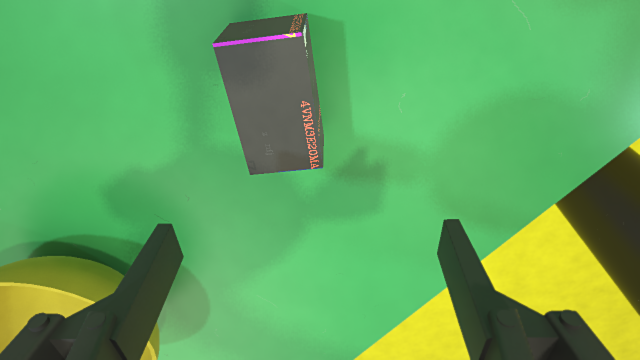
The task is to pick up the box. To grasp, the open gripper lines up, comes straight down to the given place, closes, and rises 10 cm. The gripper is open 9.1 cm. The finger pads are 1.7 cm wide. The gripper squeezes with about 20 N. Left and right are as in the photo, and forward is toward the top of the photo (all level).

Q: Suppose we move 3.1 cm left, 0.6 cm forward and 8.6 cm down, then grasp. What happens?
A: It's held firmly, and lifts cleanly.

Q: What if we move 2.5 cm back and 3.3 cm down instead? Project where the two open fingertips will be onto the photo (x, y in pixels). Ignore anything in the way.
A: [213, 228] and [412, 225]

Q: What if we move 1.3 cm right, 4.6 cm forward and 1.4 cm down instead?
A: [202, 102] and [501, 94]

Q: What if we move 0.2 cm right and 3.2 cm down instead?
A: [208, 186] and [427, 181]

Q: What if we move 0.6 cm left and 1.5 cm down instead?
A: [175, 212] and [414, 208]

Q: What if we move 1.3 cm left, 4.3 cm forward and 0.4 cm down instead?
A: [105, 126] and [417, 118]

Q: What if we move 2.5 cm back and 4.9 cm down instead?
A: [221, 206] and [406, 203]

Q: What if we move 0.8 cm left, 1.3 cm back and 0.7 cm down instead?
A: [171, 251] and [409, 248]
